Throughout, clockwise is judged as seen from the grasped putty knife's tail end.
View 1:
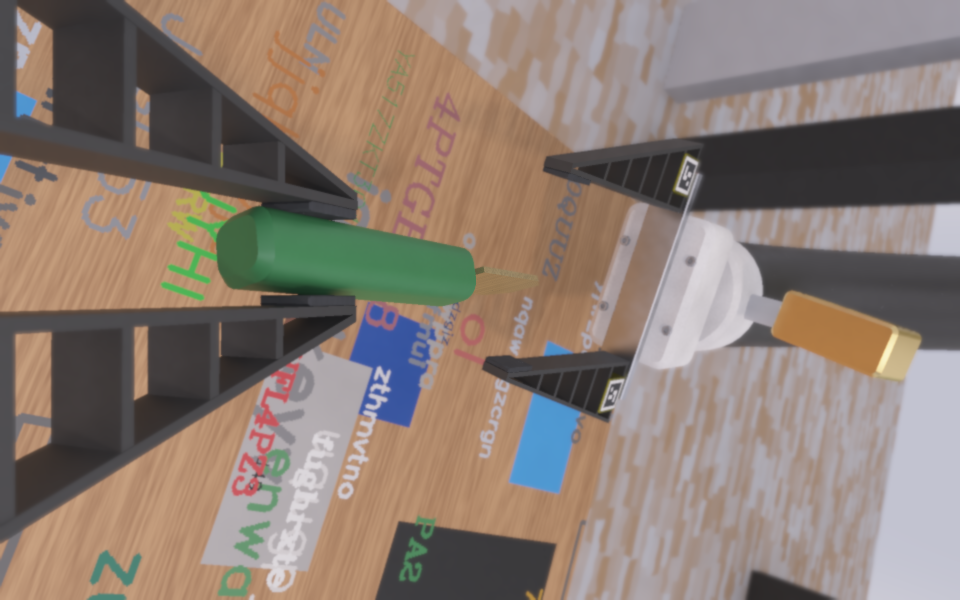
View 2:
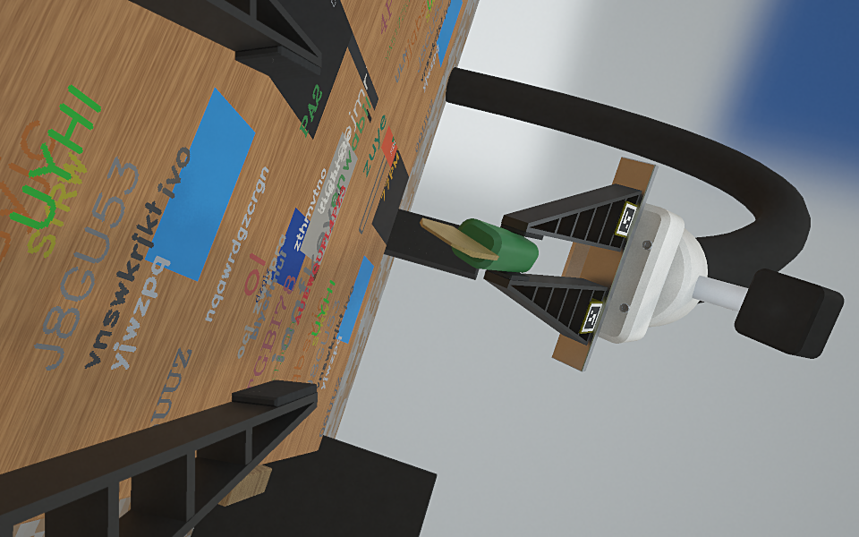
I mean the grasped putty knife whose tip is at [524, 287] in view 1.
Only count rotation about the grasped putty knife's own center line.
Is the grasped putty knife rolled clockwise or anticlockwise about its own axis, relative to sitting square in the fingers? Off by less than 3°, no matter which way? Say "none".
Anticlockwise

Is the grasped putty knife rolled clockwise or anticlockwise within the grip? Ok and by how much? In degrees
Anticlockwise, 13.2°
